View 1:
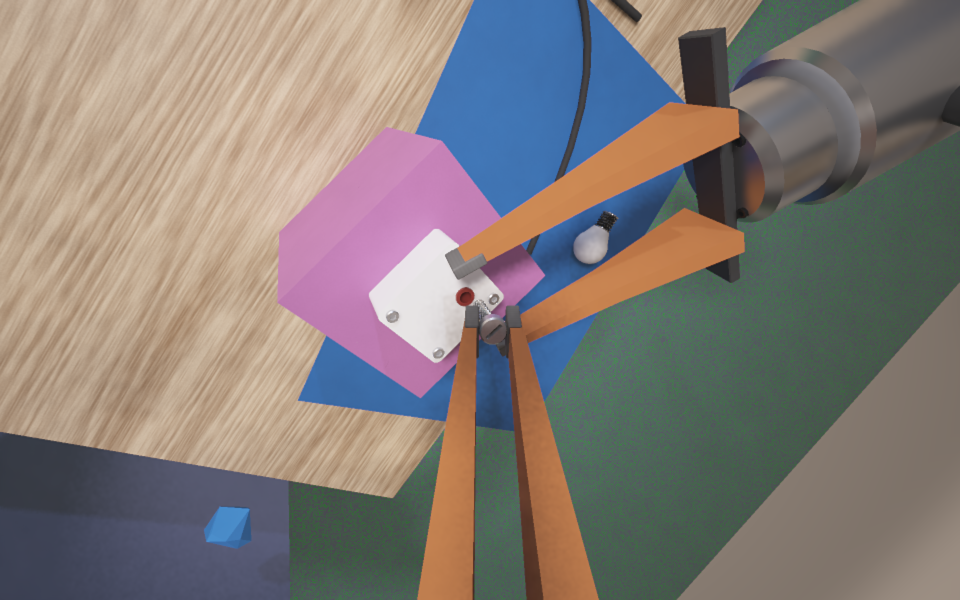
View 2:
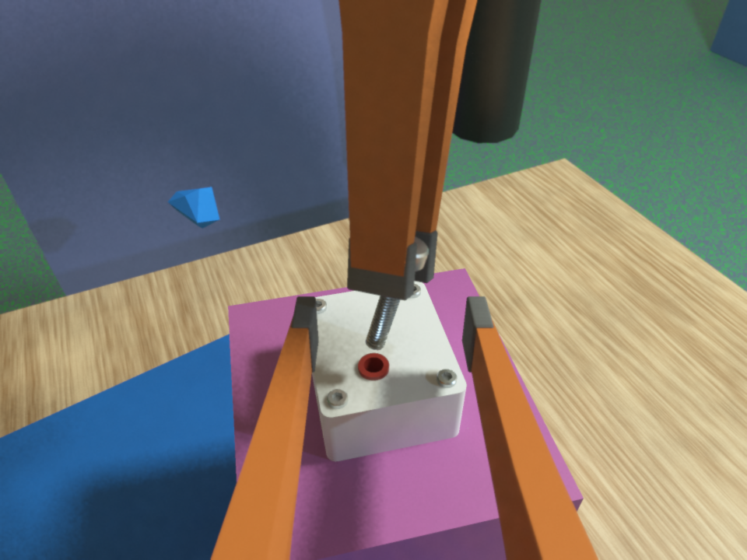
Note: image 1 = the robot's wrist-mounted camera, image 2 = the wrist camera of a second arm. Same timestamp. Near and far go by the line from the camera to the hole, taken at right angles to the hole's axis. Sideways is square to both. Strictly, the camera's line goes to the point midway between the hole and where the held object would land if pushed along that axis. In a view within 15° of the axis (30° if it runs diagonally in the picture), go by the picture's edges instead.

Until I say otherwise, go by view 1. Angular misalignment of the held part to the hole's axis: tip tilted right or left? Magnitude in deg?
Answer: right, 5 degrees
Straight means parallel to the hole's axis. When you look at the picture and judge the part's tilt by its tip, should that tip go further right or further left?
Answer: The tip should go further left.
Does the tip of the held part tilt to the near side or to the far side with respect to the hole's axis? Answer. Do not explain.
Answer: far side
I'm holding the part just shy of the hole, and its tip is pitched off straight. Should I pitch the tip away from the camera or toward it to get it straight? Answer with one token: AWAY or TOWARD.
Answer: TOWARD
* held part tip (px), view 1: (479, 304)
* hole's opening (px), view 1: (465, 297)
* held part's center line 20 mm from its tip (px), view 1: (486, 318)
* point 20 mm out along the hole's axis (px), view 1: (482, 315)
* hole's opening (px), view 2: (373, 364)
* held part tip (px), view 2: (374, 343)
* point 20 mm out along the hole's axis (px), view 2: (372, 320)
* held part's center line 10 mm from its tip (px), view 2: (383, 318)
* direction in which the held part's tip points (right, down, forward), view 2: [-0.25, 0.79, 0.55]
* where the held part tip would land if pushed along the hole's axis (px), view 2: (375, 370)
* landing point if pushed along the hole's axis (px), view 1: (469, 294)
